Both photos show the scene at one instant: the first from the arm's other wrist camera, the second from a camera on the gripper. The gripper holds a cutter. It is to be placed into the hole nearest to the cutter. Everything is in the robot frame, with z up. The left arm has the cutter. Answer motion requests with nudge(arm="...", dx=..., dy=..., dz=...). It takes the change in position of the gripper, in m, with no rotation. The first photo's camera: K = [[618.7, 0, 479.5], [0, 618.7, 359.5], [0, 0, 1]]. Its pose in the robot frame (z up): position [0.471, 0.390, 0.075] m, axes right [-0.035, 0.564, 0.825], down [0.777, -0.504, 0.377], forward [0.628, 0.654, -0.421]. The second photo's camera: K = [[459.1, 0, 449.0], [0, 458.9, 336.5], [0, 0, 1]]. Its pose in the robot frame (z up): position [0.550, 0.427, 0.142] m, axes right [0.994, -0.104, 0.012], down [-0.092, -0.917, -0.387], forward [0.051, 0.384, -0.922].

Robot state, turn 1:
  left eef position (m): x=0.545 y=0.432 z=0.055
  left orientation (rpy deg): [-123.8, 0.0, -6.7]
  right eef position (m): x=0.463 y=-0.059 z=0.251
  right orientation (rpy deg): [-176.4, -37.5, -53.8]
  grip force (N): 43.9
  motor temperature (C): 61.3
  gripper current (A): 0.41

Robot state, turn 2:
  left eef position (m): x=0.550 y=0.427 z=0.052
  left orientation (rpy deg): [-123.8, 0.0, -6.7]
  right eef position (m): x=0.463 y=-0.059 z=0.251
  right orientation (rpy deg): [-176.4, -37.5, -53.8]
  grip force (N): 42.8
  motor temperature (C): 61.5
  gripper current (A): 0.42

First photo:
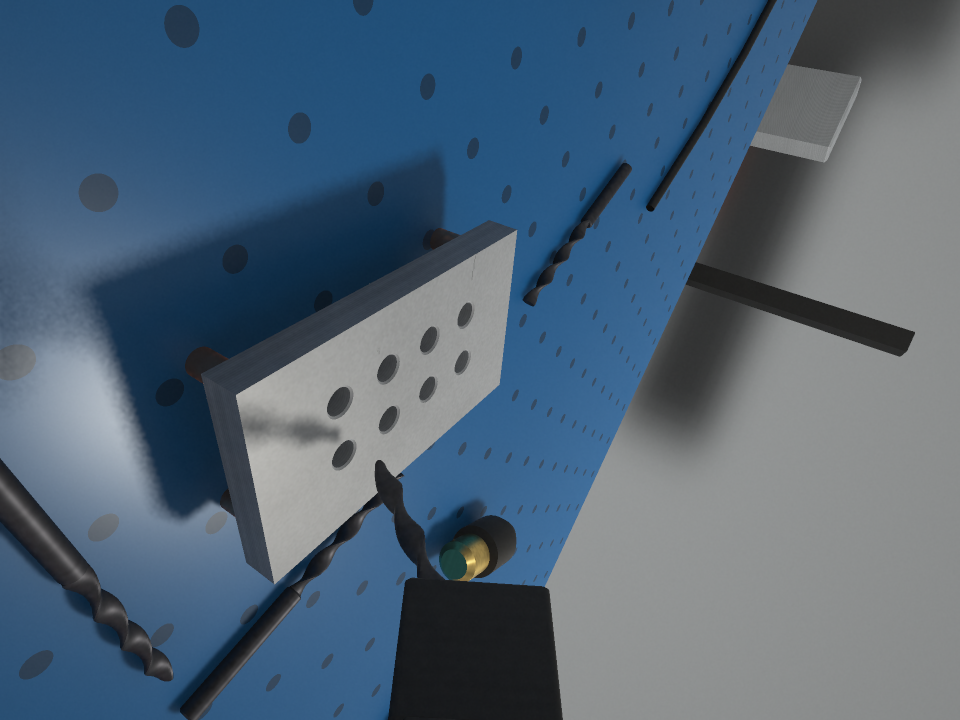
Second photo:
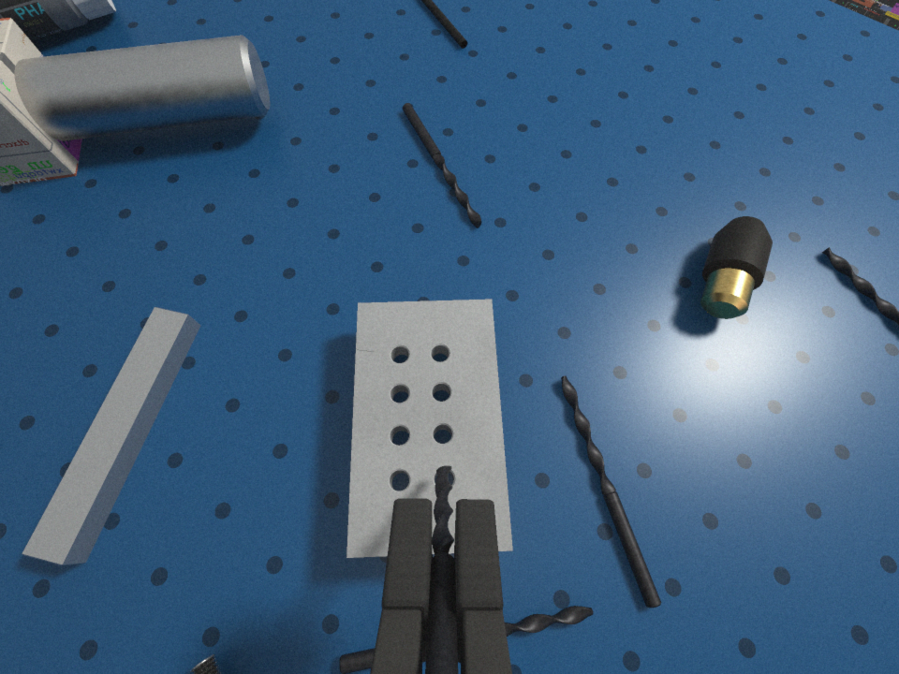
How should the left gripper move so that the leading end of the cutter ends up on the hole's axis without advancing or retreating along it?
nudge(arm="left", dx=0.000, dy=-0.002, dz=0.000)

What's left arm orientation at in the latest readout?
[-123.8, 0.0, -6.7]

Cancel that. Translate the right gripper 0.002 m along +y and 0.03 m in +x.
nudge(arm="right", dx=0.030, dy=0.002, dz=0.000)
